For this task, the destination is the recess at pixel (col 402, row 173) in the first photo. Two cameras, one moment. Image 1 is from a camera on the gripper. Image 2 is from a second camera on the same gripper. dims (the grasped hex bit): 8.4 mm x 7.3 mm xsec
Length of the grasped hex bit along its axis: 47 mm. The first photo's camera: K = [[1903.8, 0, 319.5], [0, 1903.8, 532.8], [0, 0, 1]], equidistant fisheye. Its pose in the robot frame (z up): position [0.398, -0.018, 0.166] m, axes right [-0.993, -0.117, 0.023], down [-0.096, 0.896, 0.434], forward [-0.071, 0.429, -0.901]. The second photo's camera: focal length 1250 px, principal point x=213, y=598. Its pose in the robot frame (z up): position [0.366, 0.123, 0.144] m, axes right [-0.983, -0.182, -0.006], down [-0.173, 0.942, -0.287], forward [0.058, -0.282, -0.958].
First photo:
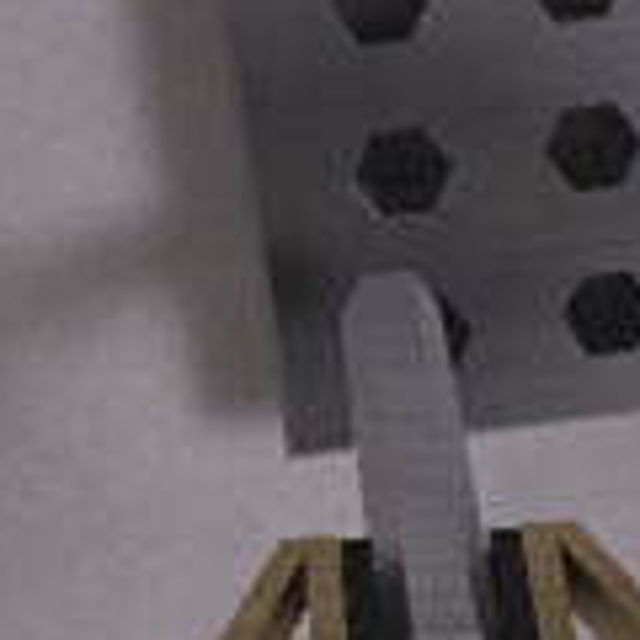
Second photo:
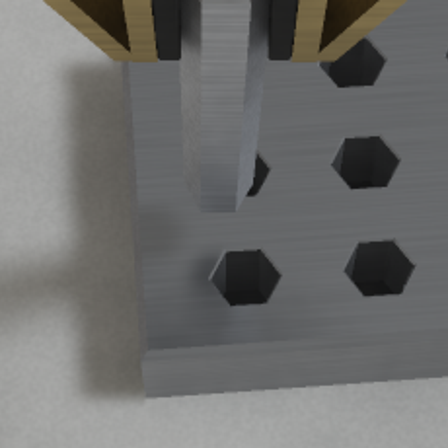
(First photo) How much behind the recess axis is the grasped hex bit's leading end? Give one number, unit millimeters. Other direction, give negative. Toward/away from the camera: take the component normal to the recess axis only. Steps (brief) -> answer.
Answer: The first photo: tip at x=388, y=307, recess at x=402, y=173
The second photo: tip at x=218, y=185, recess at x=235, y=170
Let g be the gap along the axis, d the offset away from the first photo's camera, and s the offset to the right in the first photo
s ≈ -3.5 mm
In the first photo it looks 10.7 mm out along the axis: 0.27 g + 0.96 d + 0.04 s = 10.7
In the second photo it looks -1.8 mm out along the axis: 0.58 g - 0.8 d + 0.13 s = -1.8
Solving: g = 9.6 mm, d = 8.6 mm
Answer: 8.6
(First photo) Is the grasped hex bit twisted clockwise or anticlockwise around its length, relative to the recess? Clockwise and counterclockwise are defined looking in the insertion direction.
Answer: clockwise
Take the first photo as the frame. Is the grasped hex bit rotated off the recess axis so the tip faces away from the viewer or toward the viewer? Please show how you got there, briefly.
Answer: If it were straight, the grasped hex bit would be seen about 19° from end-on
It's seen about 32° from end-on
Its rear end leans 32 - 19 = 13° away from the viewer, so its tip points toward the viewer
Answer: toward
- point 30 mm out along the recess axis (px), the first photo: x=428, y=278
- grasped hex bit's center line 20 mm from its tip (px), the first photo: x=410, y=443
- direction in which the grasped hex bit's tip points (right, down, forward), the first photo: [-0.05, -0.62, 0.79]
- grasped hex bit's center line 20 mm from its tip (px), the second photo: x=221, y=108
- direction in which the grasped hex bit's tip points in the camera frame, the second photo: [-0.01, 0.07, 1.00]
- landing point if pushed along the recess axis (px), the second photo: x=218, y=230
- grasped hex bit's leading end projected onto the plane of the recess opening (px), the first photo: x=382, y=272
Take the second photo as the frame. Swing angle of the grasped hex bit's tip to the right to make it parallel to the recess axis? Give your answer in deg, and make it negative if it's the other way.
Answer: 1
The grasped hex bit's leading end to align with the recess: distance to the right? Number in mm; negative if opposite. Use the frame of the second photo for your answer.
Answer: 2.2
